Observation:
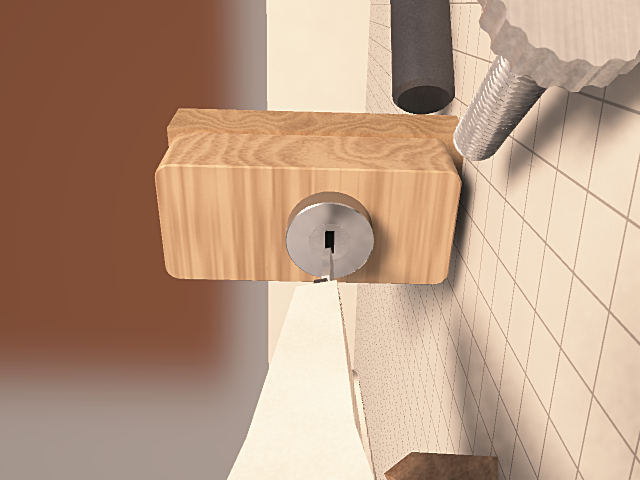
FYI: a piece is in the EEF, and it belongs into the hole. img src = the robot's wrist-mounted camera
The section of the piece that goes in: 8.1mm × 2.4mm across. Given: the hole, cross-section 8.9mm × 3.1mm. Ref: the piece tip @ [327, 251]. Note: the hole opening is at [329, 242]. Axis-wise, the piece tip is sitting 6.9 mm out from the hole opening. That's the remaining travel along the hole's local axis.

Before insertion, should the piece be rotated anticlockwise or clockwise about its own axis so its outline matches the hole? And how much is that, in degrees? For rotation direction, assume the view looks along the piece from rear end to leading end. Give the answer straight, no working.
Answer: 13° clockwise
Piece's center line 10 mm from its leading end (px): [327, 269]
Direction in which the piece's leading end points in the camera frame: [0.00, -0.54, 0.84]
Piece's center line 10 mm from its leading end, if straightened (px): [327, 268]
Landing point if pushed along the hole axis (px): [327, 240]
